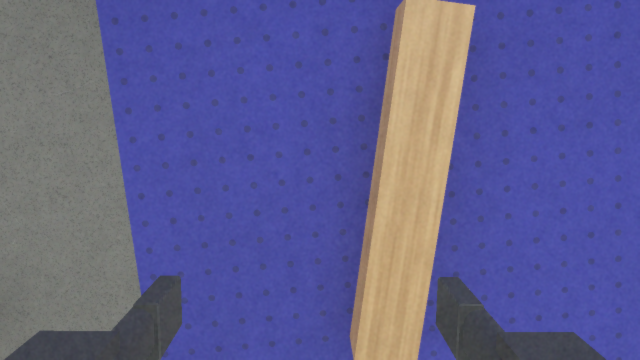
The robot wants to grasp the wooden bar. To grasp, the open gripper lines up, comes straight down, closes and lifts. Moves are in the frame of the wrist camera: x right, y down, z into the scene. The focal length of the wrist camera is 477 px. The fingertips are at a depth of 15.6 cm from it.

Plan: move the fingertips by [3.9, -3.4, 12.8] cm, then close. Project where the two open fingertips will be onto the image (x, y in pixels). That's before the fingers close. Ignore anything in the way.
[309, 188] and [448, 189]

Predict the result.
It's held firmly, and lifts cleanly.
